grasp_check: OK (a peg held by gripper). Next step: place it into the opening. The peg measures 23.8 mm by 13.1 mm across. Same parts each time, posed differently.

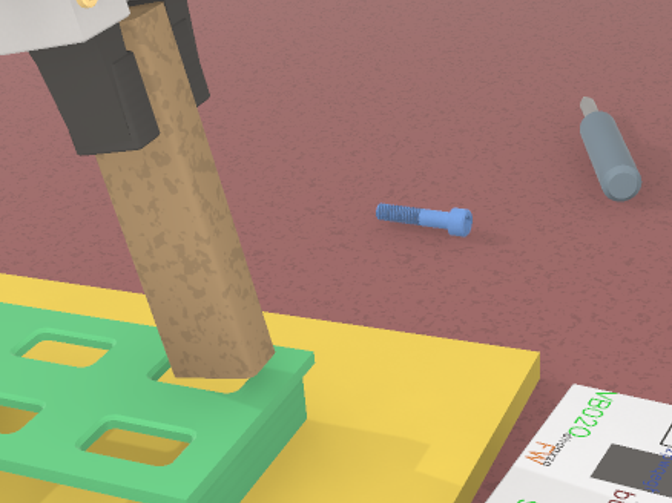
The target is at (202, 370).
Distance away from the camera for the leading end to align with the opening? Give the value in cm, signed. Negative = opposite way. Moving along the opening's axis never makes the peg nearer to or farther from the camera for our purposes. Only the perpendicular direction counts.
0.3
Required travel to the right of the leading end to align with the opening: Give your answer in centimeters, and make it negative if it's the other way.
-0.5
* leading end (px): (224, 364)
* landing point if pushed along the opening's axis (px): (225, 373)

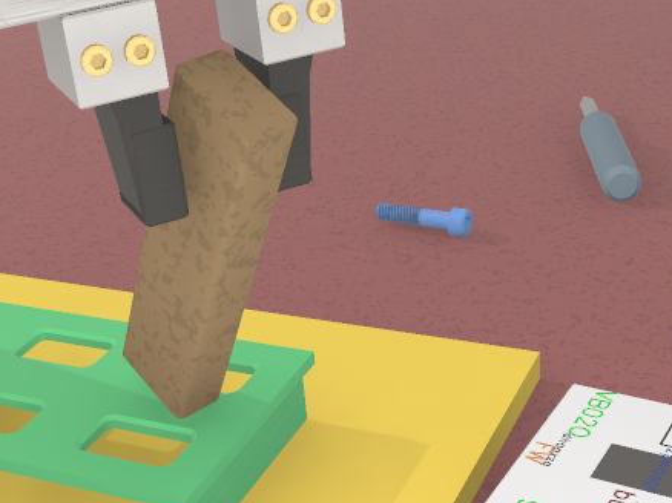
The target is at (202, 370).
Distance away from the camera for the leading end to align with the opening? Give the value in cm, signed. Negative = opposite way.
0.9
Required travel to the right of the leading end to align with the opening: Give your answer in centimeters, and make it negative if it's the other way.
0.8
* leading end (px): (170, 374)
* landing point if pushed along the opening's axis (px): (174, 394)

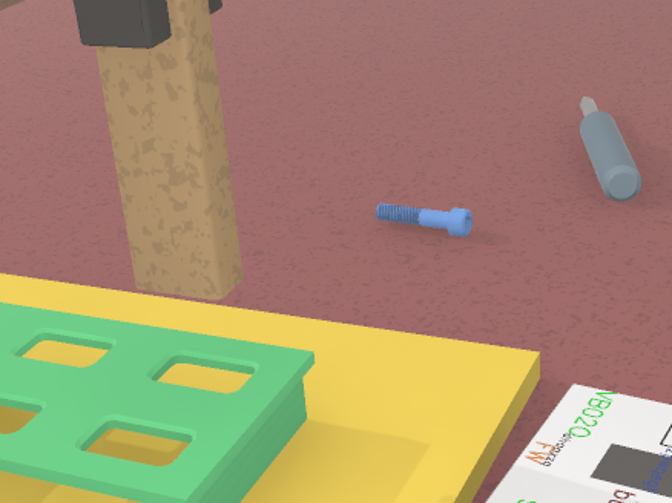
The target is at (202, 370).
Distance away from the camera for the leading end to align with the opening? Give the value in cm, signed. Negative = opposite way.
0.0
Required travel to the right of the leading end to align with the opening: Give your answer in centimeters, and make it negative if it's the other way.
0.0
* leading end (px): (189, 282)
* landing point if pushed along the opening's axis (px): (202, 370)

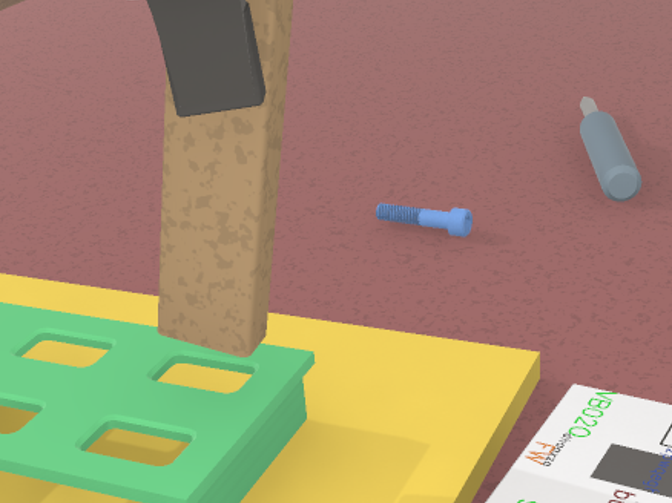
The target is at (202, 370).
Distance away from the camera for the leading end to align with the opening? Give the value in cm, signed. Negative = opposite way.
0.7
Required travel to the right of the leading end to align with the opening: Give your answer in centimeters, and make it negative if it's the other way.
-0.3
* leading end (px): (212, 332)
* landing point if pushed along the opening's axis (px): (219, 383)
